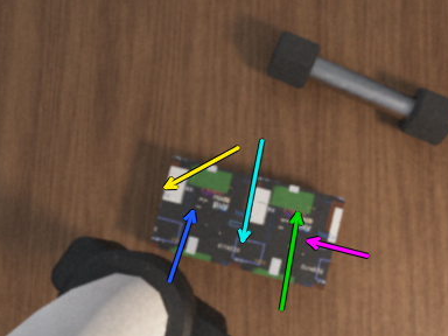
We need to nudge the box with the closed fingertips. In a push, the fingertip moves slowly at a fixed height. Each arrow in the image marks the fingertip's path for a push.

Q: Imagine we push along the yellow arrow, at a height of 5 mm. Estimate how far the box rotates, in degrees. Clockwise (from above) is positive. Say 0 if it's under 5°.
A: -18
